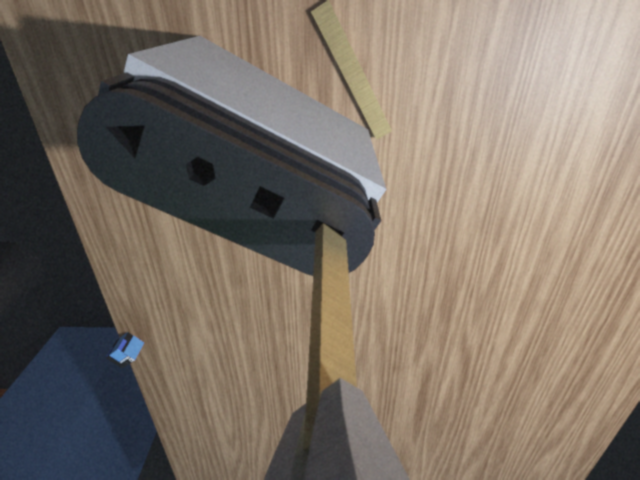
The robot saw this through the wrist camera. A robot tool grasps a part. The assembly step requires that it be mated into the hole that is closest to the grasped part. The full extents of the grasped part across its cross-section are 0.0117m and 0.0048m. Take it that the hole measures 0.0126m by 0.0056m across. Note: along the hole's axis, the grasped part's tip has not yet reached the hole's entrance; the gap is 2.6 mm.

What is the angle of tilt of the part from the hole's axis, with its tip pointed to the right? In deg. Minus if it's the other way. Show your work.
Tip at (330, 235)
50 mm back along its center line: (331, 326)
If it were straight, that would be at (331, 326)
The difference has a component of 0.0 px to the right
At about 3.51 px/mm, that's 0.0 / 3.51 = 0.0 mm
Its back end leans asin(0.0 / 50) = 0° that way
Answer: 0
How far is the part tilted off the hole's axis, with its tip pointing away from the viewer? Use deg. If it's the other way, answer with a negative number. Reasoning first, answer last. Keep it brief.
If it were straight, the part would be seen about 31° from end-on
It's seen about 31° from end-on
Its back end leans 31 - 31 = 0°
Answer: 0
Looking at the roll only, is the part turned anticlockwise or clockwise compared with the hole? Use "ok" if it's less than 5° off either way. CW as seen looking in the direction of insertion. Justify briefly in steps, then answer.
Across its tip, its midline runs from (319, 227) to (342, 243)
Matched to the hole, that would run from (317, 229) to (343, 241)
So it's rolled about 12° clockwise
Answer: Clockwise
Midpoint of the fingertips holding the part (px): (326, 398)
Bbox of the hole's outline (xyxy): [310, 219, 344, 243]
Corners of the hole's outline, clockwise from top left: (317, 219), (344, 232), (337, 243), (310, 230)
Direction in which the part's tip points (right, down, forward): [0.02, -0.53, 0.85]
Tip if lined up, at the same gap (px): (327, 234)
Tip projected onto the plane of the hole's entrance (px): (330, 232)
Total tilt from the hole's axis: 0°
